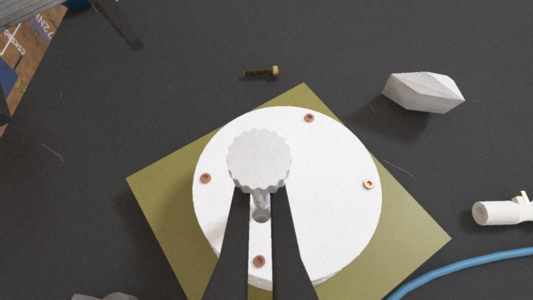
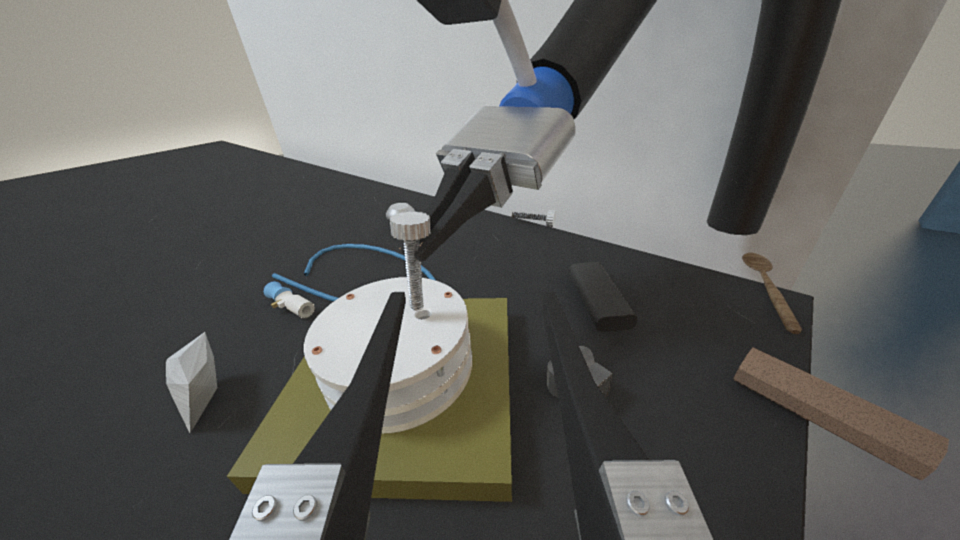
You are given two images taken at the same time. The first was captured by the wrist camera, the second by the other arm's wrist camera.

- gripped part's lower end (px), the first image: (262, 201)
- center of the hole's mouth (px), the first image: (261, 213)
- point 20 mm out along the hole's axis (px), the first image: (261, 201)
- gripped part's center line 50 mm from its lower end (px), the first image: (259, 171)
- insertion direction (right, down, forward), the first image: [-0.02, 0.49, 0.87]
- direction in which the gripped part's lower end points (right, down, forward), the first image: [0.01, 0.39, 0.92]
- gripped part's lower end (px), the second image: (416, 307)
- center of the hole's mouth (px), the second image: (423, 313)
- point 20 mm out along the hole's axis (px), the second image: (418, 291)
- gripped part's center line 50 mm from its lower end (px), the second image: (411, 242)
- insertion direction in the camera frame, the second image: [0.06, 0.84, 0.54]
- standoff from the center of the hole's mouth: 8.5 mm
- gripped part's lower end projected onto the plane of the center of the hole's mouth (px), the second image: (418, 316)
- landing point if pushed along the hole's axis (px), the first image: (262, 206)
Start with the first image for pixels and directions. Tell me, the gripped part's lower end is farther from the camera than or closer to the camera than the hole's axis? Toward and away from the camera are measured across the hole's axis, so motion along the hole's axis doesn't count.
farther
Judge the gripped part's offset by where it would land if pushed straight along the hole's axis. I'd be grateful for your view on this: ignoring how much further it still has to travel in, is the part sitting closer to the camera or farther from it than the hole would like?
farther
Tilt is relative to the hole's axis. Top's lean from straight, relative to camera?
6° toward the camera.
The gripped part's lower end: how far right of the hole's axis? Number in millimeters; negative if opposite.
0.3
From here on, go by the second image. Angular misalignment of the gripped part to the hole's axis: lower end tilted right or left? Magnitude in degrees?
left, 6 degrees
